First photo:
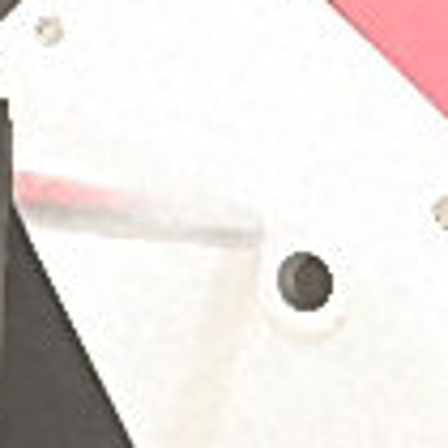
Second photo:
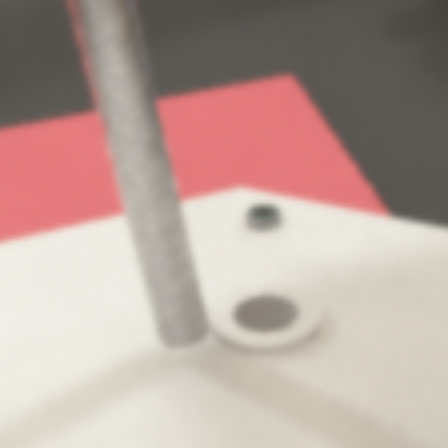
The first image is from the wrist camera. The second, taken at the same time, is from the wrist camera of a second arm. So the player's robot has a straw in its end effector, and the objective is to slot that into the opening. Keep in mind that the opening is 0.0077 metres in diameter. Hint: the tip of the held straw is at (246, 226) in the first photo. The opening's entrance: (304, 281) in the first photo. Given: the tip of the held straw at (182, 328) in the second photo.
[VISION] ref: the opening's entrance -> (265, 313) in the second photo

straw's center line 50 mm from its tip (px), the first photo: (83, 206)
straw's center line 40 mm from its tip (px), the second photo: (113, 50)
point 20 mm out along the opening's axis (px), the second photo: (259, 157)
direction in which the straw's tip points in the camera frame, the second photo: [0.18, 0.62, 0.76]
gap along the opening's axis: 1.3 mm
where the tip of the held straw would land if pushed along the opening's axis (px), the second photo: (183, 337)
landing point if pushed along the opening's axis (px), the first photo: (247, 227)
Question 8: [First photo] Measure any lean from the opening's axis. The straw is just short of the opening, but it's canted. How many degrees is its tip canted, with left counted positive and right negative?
-14.2°
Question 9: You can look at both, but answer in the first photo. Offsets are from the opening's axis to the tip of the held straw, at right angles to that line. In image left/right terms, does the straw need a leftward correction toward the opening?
No
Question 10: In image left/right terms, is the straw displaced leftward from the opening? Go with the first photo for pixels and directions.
Yes
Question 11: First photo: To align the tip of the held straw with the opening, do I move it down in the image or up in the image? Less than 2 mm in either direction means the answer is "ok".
down
